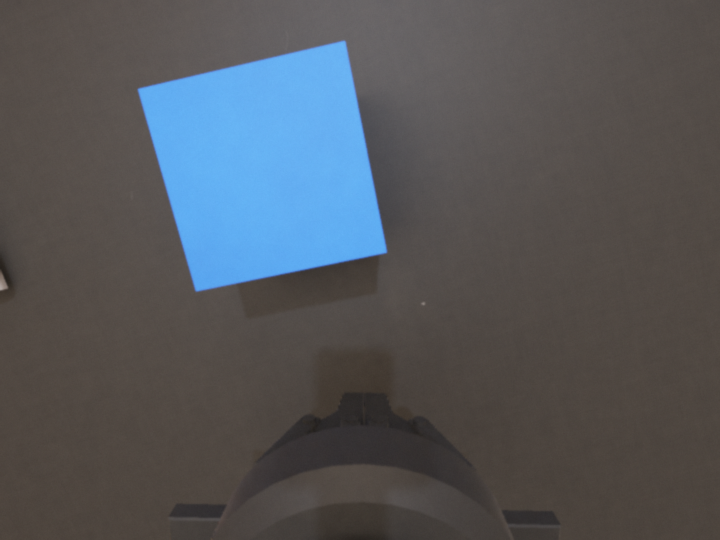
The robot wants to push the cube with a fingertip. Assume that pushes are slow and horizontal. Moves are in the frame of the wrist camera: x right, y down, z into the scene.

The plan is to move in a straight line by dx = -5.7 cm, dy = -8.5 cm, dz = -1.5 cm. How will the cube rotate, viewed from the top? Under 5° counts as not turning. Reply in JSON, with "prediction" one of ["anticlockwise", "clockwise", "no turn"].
{"prediction": "clockwise"}
